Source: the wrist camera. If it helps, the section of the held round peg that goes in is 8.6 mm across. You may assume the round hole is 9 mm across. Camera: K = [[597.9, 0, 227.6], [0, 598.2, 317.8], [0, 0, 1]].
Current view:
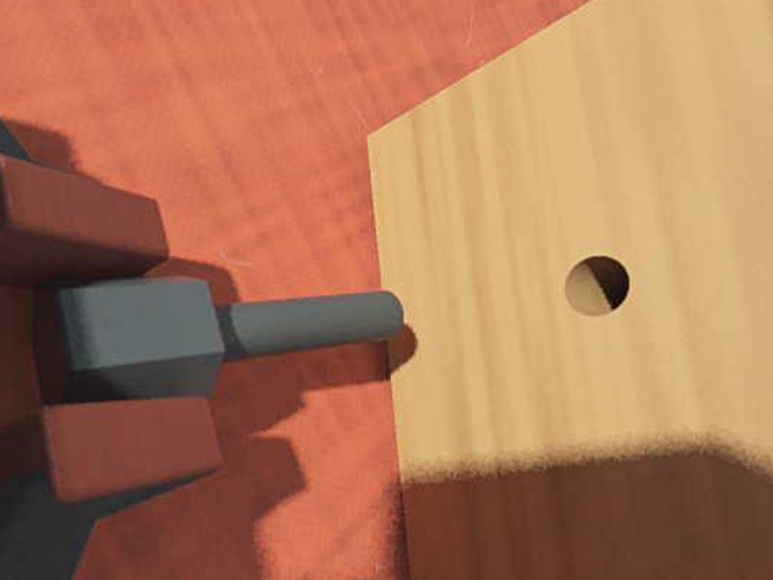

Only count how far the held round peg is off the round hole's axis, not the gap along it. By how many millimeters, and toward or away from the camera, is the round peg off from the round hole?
26.0 mm away from the camera.
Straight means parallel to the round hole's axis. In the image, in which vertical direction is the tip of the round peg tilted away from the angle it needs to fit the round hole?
Up
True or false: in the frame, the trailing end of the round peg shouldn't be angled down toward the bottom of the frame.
True
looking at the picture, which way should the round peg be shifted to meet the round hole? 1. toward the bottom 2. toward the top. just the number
2
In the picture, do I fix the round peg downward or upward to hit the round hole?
Fix it upward in the picture.
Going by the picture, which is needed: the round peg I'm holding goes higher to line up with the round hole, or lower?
higher
